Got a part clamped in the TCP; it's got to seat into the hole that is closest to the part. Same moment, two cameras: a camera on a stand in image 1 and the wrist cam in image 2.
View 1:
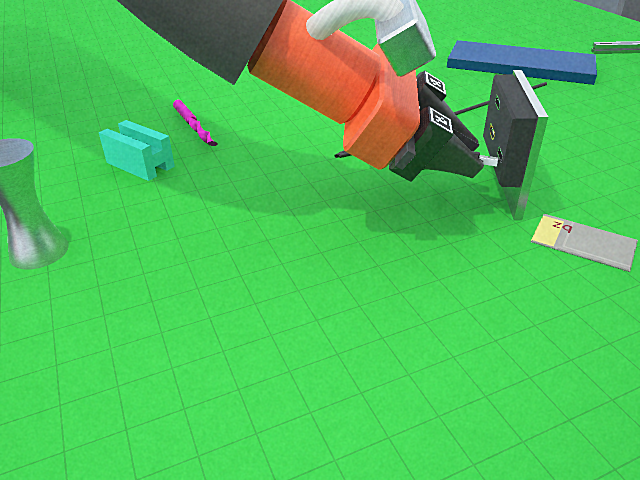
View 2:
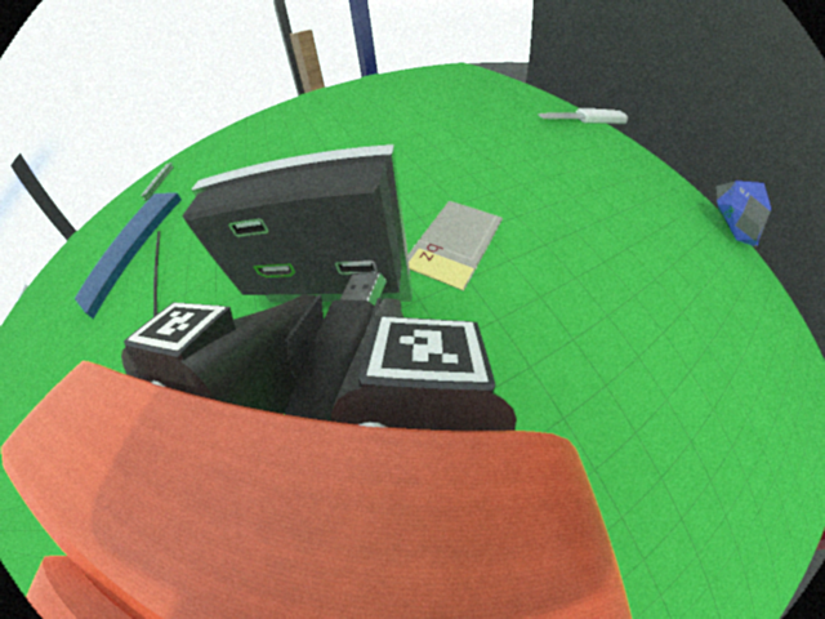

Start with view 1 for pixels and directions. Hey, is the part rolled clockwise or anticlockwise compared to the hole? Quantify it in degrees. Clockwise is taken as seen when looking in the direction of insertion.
Anticlockwise, 21°
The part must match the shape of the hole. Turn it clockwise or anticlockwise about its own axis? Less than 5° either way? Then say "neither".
Clockwise
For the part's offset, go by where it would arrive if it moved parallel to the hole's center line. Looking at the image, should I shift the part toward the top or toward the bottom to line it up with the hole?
Shift it toward the top of the image.
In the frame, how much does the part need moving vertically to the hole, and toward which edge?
4.9 mm, toward the top edge
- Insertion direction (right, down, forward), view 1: [1.00, 0.04, -0.06]
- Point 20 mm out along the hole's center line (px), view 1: (468, 153)
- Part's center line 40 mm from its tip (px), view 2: (320, 388)
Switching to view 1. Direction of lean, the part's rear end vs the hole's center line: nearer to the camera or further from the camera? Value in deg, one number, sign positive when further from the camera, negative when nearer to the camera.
13
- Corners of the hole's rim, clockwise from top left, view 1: (499, 146), (502, 155), (501, 162), (497, 153)
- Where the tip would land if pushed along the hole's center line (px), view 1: (500, 162)
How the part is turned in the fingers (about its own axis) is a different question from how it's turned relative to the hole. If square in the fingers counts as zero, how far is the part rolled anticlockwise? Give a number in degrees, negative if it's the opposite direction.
27
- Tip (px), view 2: (369, 277)
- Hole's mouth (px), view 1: (500, 154)
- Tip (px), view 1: (497, 162)
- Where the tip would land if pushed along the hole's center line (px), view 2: (369, 273)
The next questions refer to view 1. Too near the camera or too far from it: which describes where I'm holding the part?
Too near the camera.
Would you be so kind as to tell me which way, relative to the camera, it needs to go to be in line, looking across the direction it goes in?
Away from the camera
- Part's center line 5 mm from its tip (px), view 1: (489, 160)
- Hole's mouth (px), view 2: (356, 267)
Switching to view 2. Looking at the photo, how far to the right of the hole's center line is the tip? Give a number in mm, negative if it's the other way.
4.9
